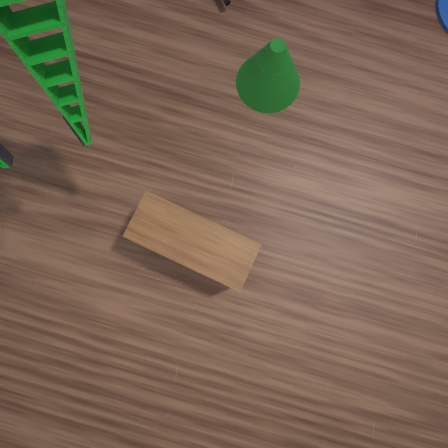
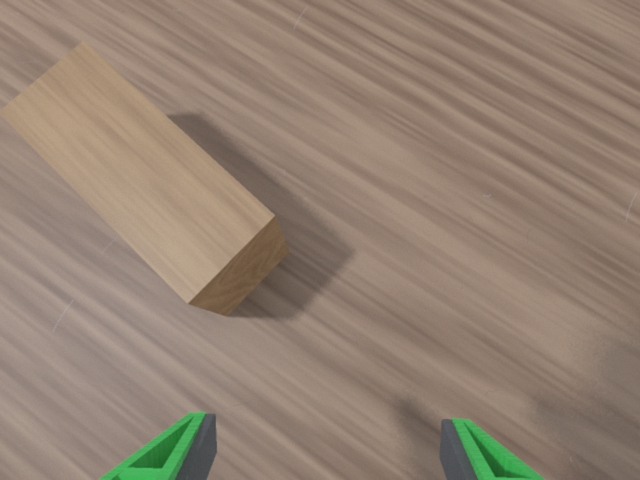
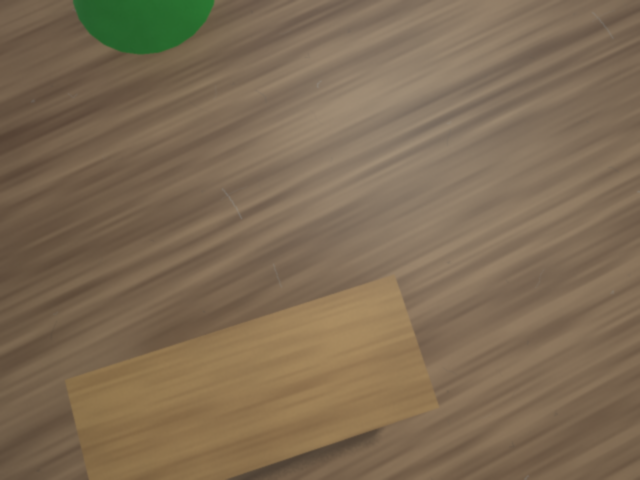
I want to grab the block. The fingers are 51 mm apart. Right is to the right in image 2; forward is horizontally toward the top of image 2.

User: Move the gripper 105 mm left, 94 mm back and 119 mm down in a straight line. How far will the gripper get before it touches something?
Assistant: About 172 mm
